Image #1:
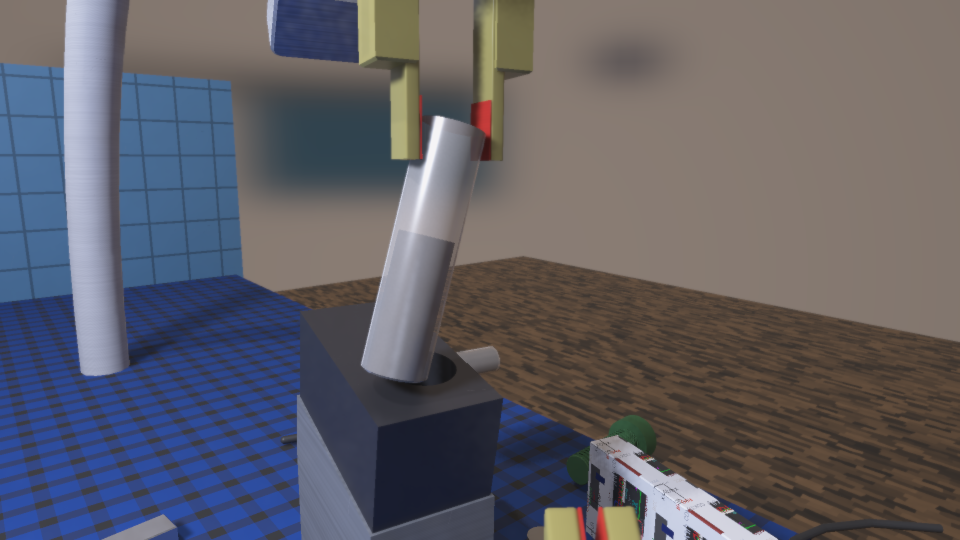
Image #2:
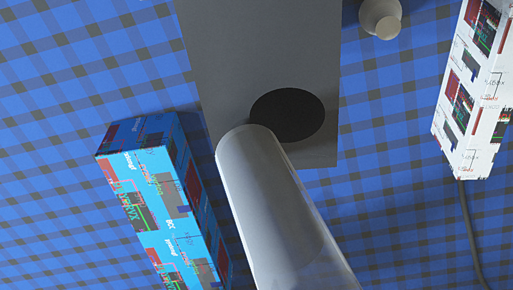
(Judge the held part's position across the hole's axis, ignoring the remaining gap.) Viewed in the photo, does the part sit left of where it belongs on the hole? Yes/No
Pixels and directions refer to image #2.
Yes
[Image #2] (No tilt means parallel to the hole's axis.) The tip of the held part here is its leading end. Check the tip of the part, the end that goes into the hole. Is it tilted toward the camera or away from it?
Away from it
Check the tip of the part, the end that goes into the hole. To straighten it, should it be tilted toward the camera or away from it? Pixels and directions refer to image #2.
Toward the camera
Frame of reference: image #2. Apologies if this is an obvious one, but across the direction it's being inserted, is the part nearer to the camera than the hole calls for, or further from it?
further
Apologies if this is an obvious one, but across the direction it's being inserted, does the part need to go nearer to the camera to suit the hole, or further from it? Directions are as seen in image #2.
nearer
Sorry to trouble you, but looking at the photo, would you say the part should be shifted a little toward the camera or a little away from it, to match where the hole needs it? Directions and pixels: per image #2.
toward
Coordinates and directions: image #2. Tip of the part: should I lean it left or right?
Right.
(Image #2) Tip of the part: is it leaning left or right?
Left.
